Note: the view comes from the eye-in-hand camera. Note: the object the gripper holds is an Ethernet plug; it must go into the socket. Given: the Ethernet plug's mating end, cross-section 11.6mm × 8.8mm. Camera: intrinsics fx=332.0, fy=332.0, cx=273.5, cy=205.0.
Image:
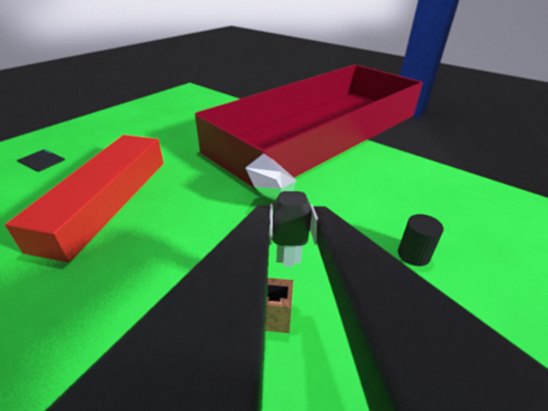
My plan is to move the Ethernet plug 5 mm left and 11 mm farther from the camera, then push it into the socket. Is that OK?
No. That move goes the wrong way. Roll the Ethernet plug 5° clockwise, as seen from its top. Shift the Ethernet plug 5 mm left and 11 mm closer to the camera. Then push it straight in.
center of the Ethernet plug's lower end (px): [288, 258]
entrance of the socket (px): [275, 291]
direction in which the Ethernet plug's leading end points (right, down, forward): [-0.03, 0.78, 0.62]
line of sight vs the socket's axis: 38°
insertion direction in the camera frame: [-0.01, 0.79, 0.61]
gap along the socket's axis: 12 mm
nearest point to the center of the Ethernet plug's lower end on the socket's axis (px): [275, 275]
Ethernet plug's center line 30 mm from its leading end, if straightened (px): [291, 209]
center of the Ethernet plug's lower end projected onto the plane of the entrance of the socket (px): [287, 274]
